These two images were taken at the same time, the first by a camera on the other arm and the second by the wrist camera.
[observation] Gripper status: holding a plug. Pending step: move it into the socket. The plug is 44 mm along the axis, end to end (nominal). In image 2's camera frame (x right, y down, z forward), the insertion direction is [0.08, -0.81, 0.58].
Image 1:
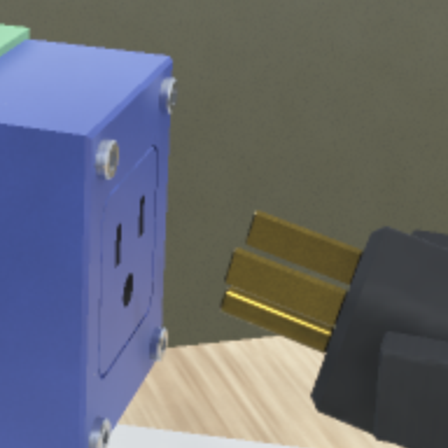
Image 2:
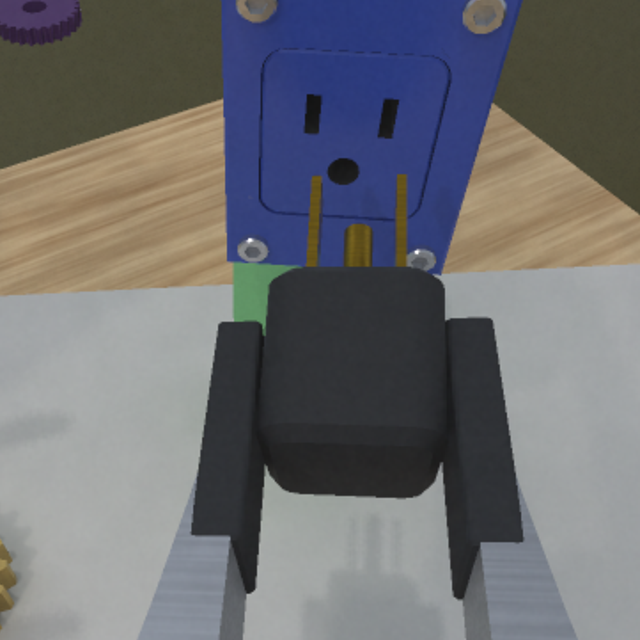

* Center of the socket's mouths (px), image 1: (129,258)
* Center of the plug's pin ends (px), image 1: (232,269)
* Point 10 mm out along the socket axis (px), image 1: (186,268)
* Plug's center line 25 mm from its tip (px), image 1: (379,328)
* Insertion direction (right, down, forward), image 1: [-0.93, -0.12, 0.35]
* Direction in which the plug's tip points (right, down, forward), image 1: [-0.90, -0.33, 0.28]
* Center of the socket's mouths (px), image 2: (346,143)
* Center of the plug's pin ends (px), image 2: (358,207)
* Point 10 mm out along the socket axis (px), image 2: (346,179)
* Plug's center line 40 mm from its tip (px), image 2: (351,442)
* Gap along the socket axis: 17.3 mm
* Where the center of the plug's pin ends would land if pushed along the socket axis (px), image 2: (358,142)
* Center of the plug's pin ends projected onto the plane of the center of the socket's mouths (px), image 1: (132,252)
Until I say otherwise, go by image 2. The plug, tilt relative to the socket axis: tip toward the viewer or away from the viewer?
Toward
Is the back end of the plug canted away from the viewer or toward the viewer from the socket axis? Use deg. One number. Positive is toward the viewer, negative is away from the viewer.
-13
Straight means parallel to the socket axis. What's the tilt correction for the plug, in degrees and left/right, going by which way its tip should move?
2° left
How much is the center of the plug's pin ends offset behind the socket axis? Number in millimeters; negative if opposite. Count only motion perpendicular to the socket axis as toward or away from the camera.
0.0
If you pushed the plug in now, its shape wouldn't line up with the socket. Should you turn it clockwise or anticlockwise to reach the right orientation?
Turn it clockwise.
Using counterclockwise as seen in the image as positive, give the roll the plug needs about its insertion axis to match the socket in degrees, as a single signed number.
-7
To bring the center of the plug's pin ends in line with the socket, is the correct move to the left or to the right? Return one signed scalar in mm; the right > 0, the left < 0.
-2.0
